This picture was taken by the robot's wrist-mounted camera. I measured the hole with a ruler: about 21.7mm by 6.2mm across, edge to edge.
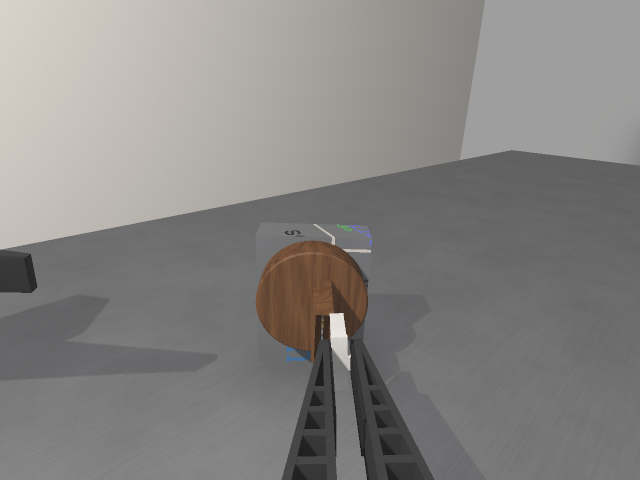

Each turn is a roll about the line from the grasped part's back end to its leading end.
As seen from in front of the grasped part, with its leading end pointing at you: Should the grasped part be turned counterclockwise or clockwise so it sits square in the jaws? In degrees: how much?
counterclockwise, 1°
